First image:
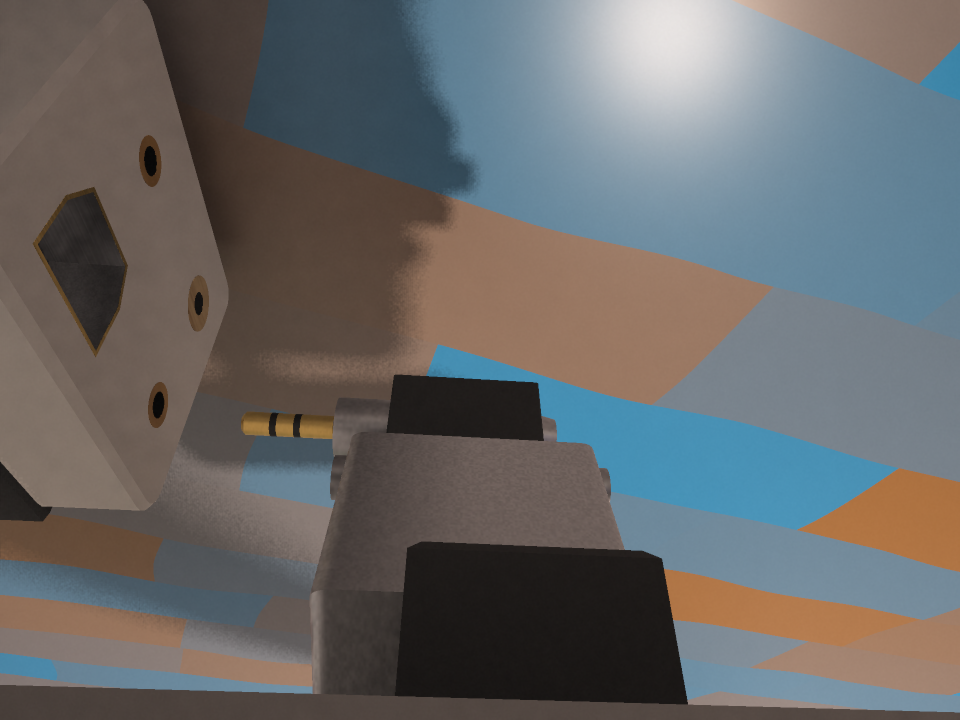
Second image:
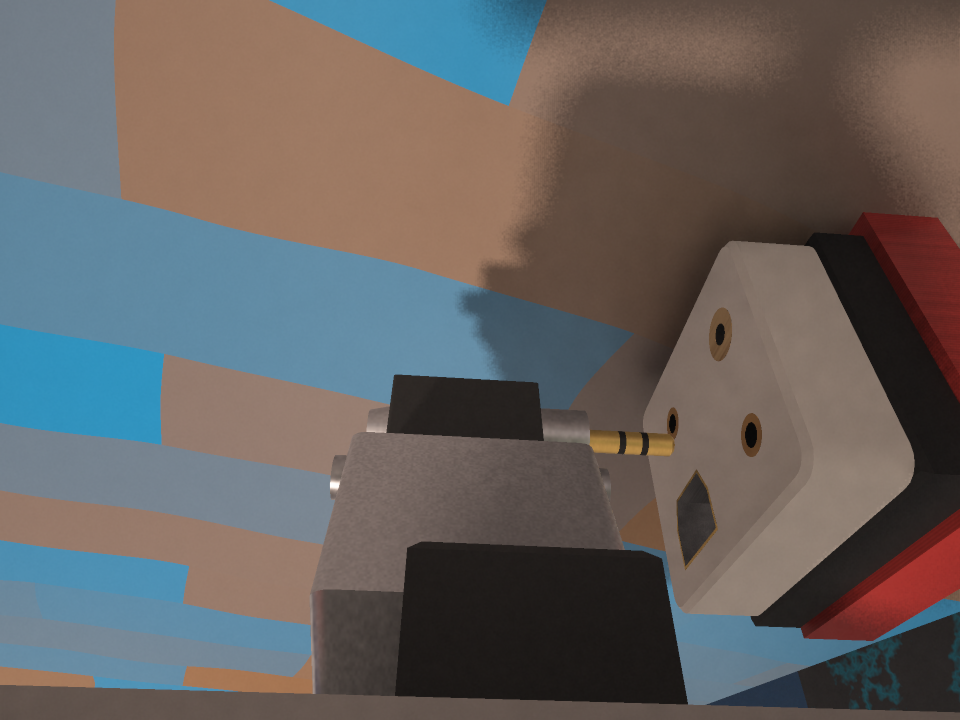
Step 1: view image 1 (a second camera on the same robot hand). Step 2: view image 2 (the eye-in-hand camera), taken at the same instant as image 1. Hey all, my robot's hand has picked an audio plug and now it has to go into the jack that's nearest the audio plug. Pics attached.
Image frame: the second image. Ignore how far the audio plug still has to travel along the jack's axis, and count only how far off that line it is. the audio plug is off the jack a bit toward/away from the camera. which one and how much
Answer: toward, 1.3 mm
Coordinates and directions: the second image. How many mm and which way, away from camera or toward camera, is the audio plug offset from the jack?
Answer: 1.3 mm toward the camera.
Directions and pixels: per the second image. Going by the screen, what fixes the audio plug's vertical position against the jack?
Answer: Bring it higher
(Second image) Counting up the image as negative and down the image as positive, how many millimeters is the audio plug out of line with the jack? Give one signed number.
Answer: +2.2 mm
